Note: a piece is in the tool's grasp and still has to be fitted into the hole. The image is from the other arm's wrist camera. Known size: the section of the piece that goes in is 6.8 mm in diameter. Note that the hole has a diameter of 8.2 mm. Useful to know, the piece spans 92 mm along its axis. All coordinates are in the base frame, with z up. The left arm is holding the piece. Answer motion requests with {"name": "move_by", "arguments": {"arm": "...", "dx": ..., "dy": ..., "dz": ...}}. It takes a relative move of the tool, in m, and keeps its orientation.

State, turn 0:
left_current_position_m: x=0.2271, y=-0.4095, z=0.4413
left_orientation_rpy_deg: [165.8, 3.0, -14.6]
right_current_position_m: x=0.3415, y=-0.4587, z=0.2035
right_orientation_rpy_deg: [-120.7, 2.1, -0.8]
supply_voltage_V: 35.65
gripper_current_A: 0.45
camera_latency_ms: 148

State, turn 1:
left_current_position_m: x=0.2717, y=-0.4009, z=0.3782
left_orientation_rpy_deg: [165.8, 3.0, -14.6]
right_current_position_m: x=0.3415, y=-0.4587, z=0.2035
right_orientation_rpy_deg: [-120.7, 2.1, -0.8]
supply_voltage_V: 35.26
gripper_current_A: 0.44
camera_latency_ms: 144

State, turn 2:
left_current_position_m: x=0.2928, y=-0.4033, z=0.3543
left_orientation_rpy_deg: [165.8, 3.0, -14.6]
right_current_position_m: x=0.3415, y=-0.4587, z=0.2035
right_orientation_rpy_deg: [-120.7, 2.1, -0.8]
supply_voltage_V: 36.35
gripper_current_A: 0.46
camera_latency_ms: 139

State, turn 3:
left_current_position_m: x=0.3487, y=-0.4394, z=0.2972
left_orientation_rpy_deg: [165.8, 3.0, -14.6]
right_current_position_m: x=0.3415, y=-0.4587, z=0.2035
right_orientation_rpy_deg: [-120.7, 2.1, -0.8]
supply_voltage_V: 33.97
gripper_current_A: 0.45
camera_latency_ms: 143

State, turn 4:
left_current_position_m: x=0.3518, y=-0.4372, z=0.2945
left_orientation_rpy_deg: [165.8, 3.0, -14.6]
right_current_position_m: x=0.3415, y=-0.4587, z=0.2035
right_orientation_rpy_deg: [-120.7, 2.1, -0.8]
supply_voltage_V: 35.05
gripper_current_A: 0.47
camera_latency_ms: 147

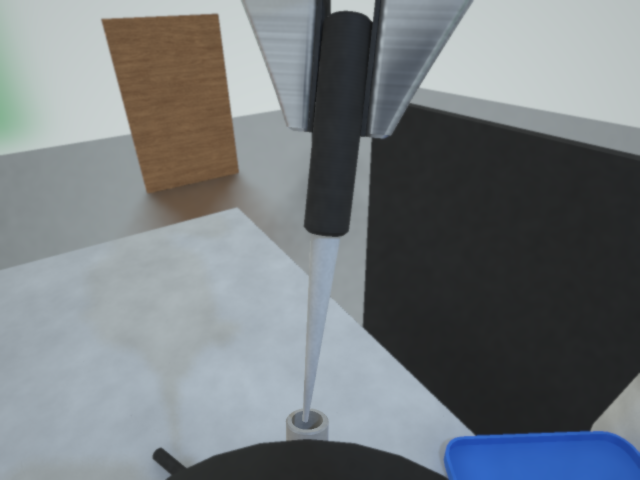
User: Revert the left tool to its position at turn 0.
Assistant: {"name": "move_by", "arguments": {"arm": "left", "dx": -0.1247, "dy": 0.0277, "dz": 0.1468}}

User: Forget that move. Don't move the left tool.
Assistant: {"name": "move_by", "arguments": {"arm": "left", "dx": 0.0000, "dy": 0.0000, "dz": 0.0000}}
